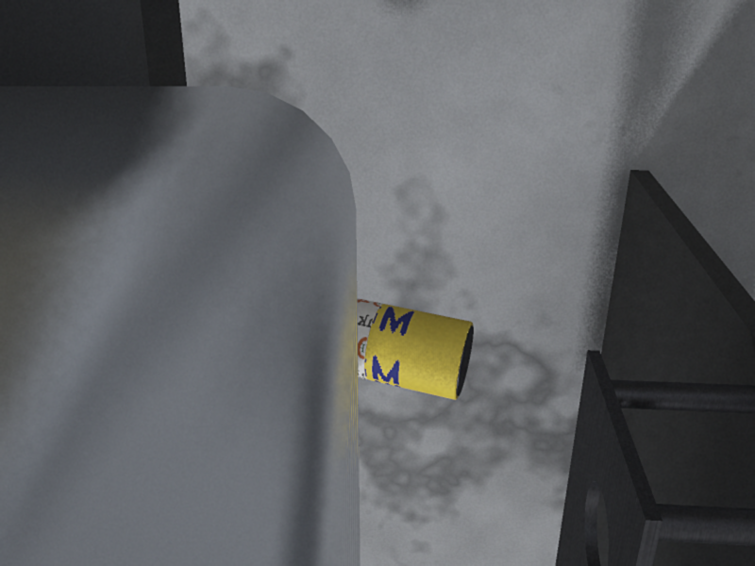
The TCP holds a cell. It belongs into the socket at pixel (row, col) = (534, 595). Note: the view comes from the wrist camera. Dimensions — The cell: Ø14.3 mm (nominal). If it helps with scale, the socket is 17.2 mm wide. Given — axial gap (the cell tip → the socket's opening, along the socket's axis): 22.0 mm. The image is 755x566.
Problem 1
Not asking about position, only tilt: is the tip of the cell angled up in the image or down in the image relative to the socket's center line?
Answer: Down
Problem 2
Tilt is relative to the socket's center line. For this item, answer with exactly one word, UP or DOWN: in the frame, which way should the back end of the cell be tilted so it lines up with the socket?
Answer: DOWN
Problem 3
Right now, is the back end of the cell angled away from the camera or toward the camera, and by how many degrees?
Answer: Away from the camera, 8 degrees
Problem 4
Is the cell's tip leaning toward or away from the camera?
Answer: It's leaning toward the camera.
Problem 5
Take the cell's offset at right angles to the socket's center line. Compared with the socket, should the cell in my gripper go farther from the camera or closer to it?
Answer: It should go closer to the camera.
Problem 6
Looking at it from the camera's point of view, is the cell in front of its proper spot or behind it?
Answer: behind
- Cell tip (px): [465, 360]
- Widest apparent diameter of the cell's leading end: 80 px
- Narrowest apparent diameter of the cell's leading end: 8 px
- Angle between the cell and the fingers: 107°
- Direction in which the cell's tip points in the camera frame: [0.95, 0.19, -0.24]
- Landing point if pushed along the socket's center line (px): [590, 365]
